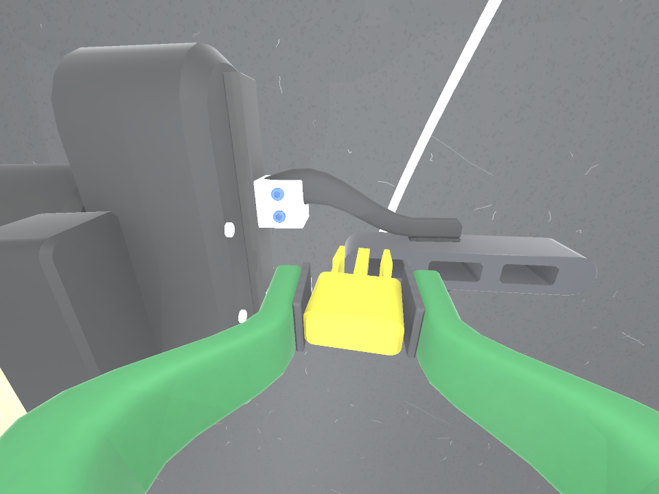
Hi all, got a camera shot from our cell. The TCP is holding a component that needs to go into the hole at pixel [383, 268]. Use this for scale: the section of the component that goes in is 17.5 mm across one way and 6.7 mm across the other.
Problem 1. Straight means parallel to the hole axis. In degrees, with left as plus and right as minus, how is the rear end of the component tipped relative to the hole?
+6°
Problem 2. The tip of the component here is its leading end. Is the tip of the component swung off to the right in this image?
Yes.
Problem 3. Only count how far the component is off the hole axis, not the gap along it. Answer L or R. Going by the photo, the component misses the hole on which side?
L
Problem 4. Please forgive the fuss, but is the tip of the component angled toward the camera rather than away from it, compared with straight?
Yes
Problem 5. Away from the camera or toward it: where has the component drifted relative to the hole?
Toward it
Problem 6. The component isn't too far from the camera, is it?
No, it isn't.
